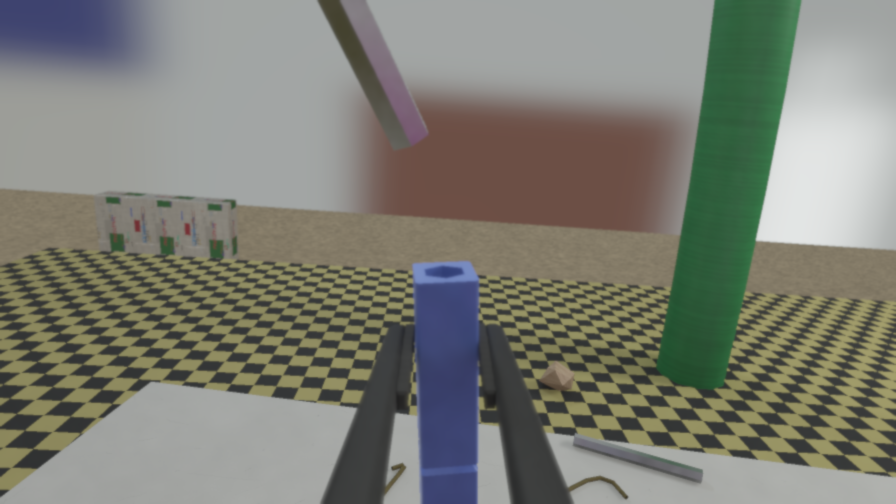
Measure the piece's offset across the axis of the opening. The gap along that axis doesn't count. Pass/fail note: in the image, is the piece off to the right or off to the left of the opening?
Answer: Off to the left
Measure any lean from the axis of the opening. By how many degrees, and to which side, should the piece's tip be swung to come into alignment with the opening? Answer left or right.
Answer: 23.2 degrees, left
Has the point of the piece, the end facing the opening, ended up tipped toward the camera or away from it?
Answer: Away from it
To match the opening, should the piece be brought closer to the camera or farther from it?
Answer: Closer
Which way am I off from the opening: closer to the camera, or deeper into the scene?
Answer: Deeper into the scene.
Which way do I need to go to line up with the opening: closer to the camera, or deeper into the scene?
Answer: Closer to the camera.
